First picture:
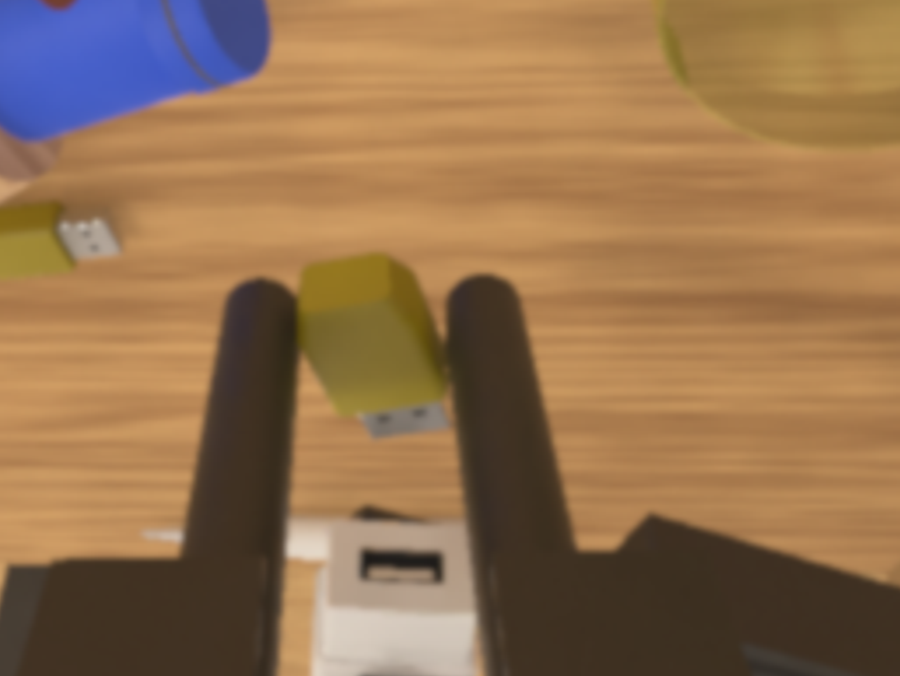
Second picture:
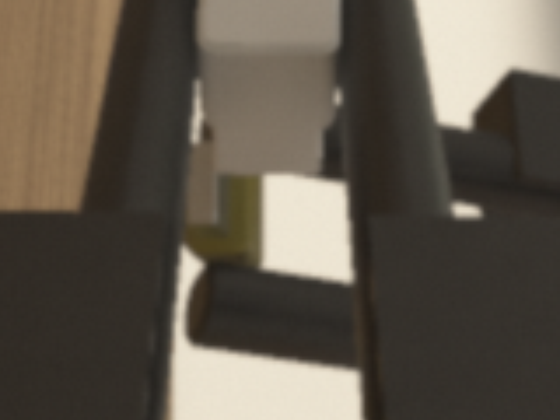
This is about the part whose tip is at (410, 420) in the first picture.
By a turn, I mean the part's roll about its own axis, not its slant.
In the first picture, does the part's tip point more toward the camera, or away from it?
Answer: away
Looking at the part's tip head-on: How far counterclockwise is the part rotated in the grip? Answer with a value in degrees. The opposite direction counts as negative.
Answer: -1
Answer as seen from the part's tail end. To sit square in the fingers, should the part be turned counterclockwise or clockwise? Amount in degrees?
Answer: clockwise, 1°
